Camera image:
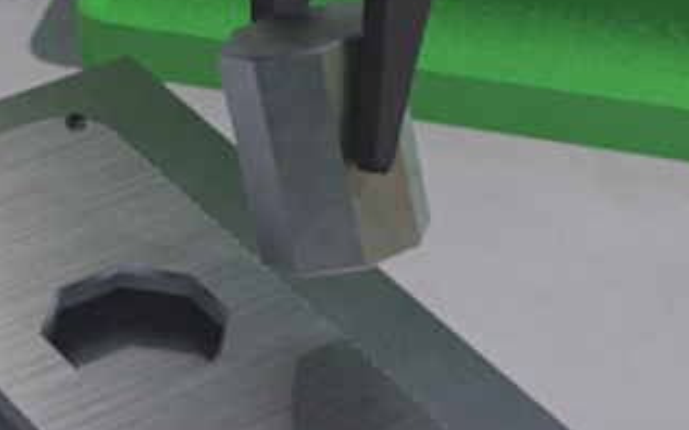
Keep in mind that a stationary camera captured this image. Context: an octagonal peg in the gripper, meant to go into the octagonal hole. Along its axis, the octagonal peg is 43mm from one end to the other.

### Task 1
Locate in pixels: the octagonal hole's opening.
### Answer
(136, 323)
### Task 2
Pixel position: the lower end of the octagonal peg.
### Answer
(347, 244)
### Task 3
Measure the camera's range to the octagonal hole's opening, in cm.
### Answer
57.7 cm
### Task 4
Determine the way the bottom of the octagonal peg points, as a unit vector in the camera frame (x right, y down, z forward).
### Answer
[0.22, 0.93, 0.29]
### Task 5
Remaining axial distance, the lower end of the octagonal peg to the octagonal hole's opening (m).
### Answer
0.0204 m
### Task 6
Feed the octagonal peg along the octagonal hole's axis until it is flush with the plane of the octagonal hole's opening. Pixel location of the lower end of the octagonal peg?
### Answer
(343, 328)
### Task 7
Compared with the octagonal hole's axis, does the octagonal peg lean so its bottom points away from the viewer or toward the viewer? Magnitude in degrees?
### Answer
Toward, 17°
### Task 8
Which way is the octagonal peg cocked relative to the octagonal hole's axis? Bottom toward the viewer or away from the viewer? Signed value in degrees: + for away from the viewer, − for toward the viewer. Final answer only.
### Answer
-17
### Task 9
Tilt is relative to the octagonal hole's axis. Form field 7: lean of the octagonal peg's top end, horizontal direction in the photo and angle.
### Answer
Left, 13°
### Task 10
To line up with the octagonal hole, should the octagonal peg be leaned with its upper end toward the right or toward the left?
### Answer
Its upper end should be leaned toward the right.
